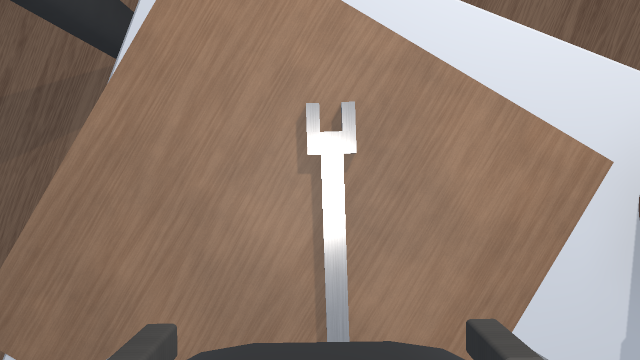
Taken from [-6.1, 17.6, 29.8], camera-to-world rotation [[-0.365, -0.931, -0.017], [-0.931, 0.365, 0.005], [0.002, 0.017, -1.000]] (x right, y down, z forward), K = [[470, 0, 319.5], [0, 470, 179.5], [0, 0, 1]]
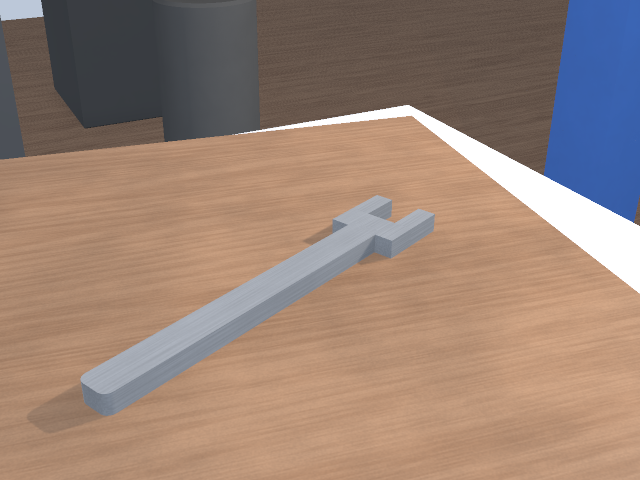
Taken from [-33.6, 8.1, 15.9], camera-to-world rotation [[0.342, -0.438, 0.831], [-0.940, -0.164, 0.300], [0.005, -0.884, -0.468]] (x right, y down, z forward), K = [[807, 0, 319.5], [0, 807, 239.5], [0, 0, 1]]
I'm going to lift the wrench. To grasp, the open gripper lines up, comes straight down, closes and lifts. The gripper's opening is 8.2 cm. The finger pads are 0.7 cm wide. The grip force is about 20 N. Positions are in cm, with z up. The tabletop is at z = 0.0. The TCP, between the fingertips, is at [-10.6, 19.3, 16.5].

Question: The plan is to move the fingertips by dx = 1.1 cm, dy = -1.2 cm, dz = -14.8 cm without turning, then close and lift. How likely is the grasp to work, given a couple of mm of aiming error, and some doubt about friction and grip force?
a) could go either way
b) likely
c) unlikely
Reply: c
